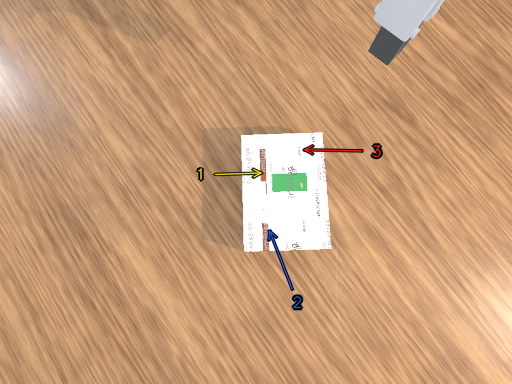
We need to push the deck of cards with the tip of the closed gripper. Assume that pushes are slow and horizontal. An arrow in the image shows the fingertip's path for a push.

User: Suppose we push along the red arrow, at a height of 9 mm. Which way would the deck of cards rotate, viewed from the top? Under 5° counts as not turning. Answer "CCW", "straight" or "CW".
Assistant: CCW
